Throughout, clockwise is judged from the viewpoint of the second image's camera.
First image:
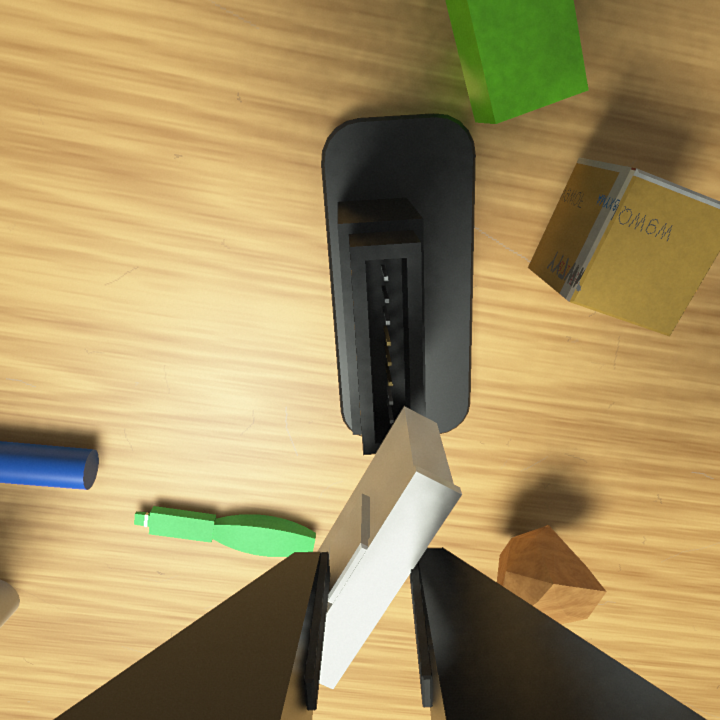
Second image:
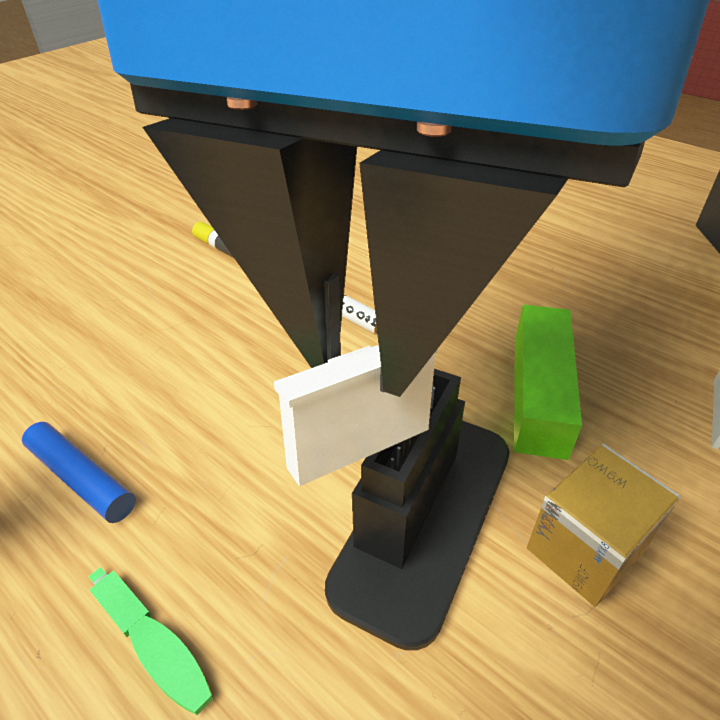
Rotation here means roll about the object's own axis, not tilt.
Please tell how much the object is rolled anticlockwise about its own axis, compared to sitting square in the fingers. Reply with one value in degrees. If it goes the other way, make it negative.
-31

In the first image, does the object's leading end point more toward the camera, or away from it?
Away
